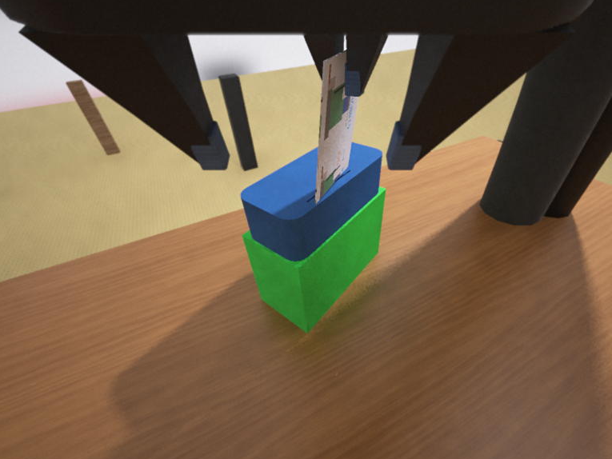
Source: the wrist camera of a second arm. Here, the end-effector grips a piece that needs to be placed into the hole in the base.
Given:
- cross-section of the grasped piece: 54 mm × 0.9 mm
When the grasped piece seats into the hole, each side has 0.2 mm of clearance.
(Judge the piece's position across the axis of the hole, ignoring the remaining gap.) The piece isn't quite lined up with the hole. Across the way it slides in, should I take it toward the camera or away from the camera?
away
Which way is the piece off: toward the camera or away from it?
Toward the camera, 4.3 mm.
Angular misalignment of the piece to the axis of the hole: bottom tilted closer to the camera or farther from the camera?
Farther
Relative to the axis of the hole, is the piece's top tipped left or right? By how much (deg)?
6.2° right
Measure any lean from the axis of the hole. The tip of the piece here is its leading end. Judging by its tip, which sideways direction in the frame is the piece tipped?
Left
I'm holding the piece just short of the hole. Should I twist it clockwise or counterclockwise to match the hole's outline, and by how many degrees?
Clockwise, 10.9 degrees.
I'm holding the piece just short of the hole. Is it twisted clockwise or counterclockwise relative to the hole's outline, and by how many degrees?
Counterclockwise, 10.9 degrees.
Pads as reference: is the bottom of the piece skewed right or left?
Left
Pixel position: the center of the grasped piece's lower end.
[332, 183]
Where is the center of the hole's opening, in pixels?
[330, 185]
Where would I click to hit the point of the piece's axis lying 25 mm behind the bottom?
[336, 153]
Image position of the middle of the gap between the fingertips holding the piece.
[344, 93]
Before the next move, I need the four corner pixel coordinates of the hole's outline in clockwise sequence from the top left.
[307, 201], [348, 170], [350, 171], [308, 201]
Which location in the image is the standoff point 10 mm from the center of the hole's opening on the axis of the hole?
[329, 173]
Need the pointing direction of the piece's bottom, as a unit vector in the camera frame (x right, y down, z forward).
[-0.06, 0.70, 0.71]
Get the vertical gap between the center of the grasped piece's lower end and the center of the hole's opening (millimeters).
3.8
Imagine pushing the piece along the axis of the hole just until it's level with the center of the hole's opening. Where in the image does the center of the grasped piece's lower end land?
[332, 188]
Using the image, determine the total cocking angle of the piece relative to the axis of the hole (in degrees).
8.0
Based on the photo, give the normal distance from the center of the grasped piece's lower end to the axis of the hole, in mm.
4.8
